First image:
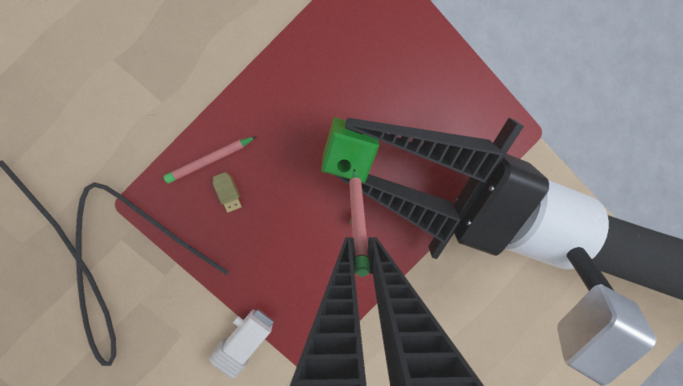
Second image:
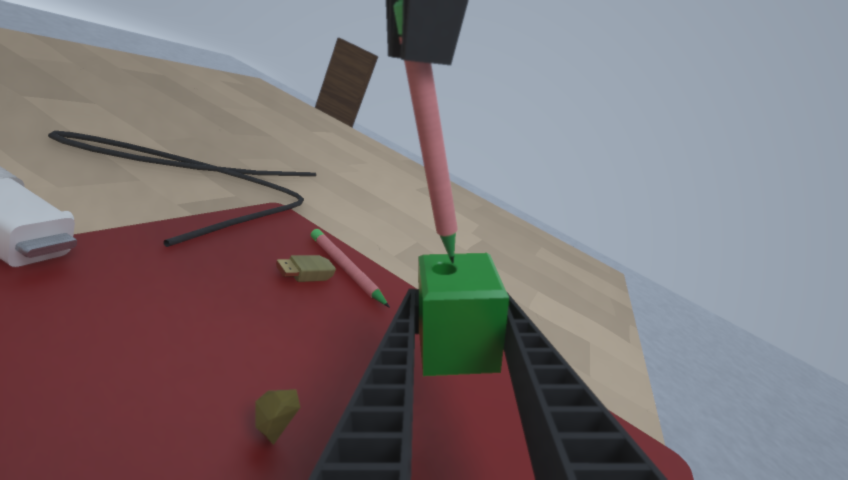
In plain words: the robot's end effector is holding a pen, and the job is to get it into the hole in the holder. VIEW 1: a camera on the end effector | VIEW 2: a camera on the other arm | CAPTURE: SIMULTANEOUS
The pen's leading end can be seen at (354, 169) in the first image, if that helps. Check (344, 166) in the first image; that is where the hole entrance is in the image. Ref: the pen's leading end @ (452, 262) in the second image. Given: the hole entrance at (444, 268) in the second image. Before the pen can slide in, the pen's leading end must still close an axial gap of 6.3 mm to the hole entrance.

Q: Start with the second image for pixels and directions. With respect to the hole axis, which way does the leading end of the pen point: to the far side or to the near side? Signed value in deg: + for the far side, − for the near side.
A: 6
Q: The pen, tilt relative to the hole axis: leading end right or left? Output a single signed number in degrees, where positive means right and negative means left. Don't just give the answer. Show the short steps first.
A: Leading end at (452, 262)
50 mm back along its center line: (431, 140)
If it were straight, that would be at (457, 135)
The difference has a component of 25.7 px left
At about 2.95 px/mm, that's 25.7 / 2.95 = 8.7 mm
Its tail end leans asin(8.7 / 50) = 10° that way, so its leading end points right
So: 10
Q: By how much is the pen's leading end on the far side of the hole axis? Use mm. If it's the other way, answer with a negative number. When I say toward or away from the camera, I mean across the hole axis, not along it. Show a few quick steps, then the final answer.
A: The second image: leading end at (452, 262), hole at (444, 268)
The first image: leading end at (354, 169), hole at (344, 166)
Let g be the gap along the axis, d the offset away from the second image's camera, and s the offset to the right in the second image
s ≈ 3.4 mm
In the second image it looks 2.2 mm out along the axis: 0.87 g + 0.49 d - 0.01 s = 2.2
In the first image it looks 7.4 mm across the axis (right is positive): -0.9 d + 0.44 s = 7.4
Solving: g = 6.3 mm, d = -6.6 mm
So: -6.6
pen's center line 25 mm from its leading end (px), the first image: (356, 191)
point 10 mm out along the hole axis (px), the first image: (344, 171)
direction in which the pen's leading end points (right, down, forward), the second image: [0.18, 0.85, 0.50]
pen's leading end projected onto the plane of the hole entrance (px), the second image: (452, 276)
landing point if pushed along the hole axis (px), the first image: (353, 165)
